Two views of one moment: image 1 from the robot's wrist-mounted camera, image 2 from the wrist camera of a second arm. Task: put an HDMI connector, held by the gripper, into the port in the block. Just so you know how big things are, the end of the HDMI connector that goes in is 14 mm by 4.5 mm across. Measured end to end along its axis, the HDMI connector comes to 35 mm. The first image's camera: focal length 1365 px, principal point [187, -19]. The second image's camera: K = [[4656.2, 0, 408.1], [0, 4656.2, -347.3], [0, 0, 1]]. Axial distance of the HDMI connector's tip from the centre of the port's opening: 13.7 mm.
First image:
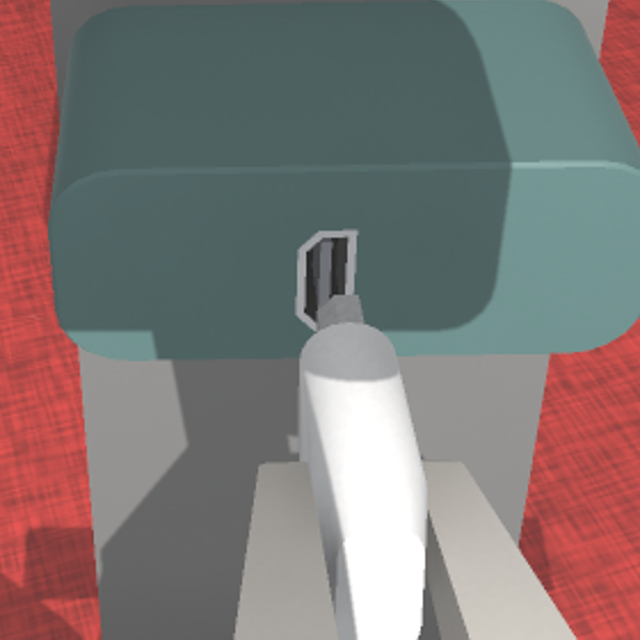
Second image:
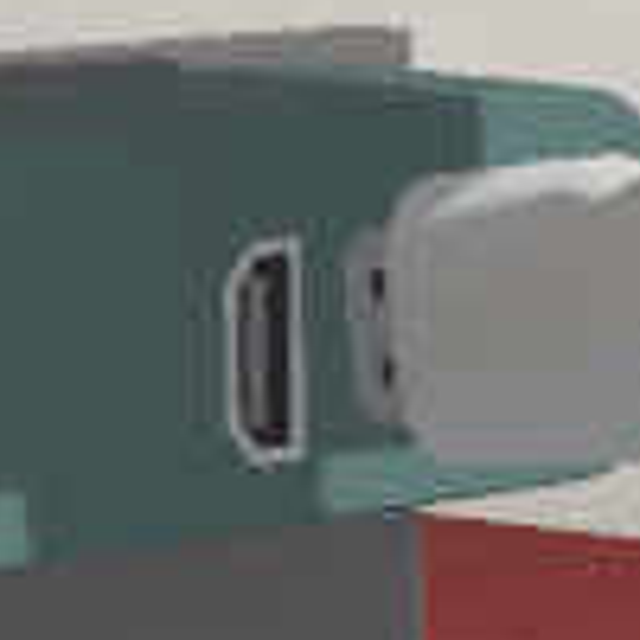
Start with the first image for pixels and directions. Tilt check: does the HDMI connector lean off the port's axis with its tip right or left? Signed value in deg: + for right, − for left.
-1.5

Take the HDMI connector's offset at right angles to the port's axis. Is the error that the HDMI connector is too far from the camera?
No

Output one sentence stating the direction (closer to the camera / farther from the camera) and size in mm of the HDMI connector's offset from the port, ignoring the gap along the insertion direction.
The HDMI connector is 3.3 mm closer to the camera.

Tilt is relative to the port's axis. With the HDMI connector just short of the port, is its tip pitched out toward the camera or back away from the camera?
Back away from the camera

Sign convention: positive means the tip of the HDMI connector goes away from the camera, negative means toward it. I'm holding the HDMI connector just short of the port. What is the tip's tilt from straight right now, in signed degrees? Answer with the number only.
8.4
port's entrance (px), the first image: [325, 282]
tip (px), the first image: [336, 346]
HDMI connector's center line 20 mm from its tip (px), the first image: [358, 474]
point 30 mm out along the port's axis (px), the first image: [352, 488]
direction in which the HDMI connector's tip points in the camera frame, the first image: [-0.01, -0.38, 0.92]
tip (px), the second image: [371, 327]
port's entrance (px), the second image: [264, 352]
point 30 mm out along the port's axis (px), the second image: [516, 400]
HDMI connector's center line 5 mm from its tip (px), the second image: [413, 324]
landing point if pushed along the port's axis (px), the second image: [261, 307]
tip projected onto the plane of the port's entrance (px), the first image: [325, 261]

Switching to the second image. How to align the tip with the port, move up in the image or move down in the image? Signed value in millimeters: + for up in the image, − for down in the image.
-3.2

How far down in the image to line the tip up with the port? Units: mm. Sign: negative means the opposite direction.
+3.2
